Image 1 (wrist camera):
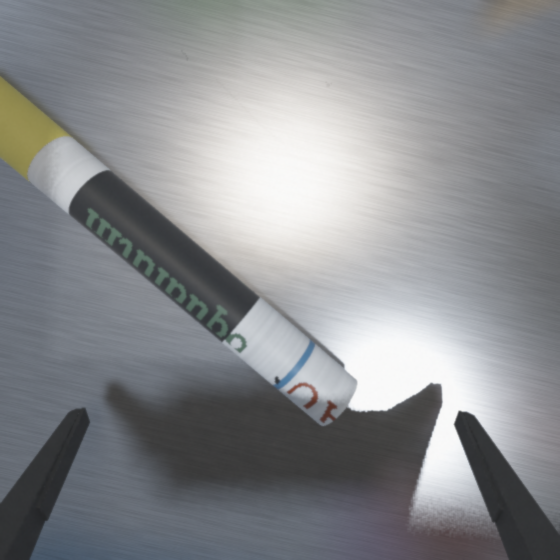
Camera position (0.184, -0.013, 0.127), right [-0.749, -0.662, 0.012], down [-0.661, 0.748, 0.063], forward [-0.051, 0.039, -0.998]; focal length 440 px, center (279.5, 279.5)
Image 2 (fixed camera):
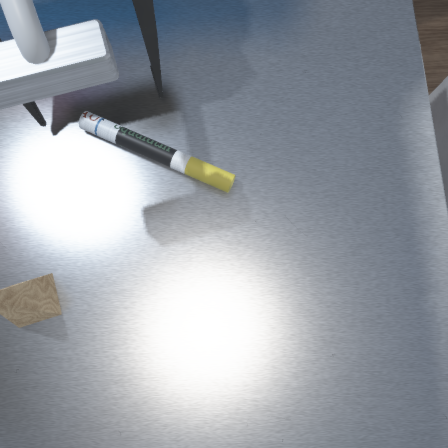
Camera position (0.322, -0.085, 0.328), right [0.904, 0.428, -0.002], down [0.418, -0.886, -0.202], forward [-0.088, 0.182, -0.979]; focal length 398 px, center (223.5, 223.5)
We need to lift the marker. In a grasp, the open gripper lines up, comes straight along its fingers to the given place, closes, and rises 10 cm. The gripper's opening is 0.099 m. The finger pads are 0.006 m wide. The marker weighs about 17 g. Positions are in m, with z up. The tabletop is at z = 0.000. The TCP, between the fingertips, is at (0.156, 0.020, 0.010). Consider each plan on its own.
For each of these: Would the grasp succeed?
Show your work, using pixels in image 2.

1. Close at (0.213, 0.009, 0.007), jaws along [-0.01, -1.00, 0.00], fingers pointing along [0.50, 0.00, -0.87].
Open fingertips: (130, 199) and (183, 101)
Their height above the table: 0.007 m
Way in: clear.
The fingers overlap it by 0.013 m from their tips.
Width at the pads: 0.015 m
Once gripped, the pads press on it head-on.
Weight: about 17 g
Center of mass: (157, 151)
The pads can hold that.
Answer: Yes

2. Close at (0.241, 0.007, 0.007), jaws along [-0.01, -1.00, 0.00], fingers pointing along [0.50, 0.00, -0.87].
Open fingertips: (158, 215) and (211, 115)
Their height above the table: 0.007 m
Way in: clear.
The fingers overlap it by 0.012 m from their tips.
Width at the pads: 0.015 m
Once gripped, the pads press on it head-on.
Weight: about 17 g
Center of mass: (157, 151)
The pads can hold that.
Answer: Yes

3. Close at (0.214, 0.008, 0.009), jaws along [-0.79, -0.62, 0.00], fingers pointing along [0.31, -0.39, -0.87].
Open fingertips: (99, 162) and (213, 137)
Their height above the table: 0.009 m
Way in: clear.
The fingers overlap it by 0.009 m from their tips.
They meet a corner or a slope.
That's too steep for friction to hold.
Answer: No

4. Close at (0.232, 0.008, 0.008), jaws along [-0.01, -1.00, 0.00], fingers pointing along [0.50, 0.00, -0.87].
Open fingertips: (148, 209) and (201, 109)
Their height above the table: 0.008 m
Way in: clear.
The fingers overlap it by 0.011 m from their tips.
Width at the pads: 0.015 m
Once gripped, the pads press on it head-on.
Weight: about 17 g
Center of mass: (157, 151)
The pads can hold that.
Answer: Yes

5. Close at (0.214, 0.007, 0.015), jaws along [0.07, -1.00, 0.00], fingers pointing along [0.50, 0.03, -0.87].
Open fingertips: (131, 201) and (178, 97)
Their height above the table: 0.015 m
Way in: clear.
The fingers overlap it by 0.003 m from their tips.
They meet a corner or a slope.
That's too steep for friction to hold.
Answer: No

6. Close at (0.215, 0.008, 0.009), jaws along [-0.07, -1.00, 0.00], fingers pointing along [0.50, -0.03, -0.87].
Open fingertips: (126, 199) and (187, 103)
Their height above the table: 0.009 m
Way in: clear.
The fingers overlap it by 0.010 m from their tips.
Width at the pads: 0.015 m
Once gripped, the pads press on it about 5° from head-on.
Weight: about 17 g
Center of mass: (157, 151)
The pads can hold that.
Answer: Yes
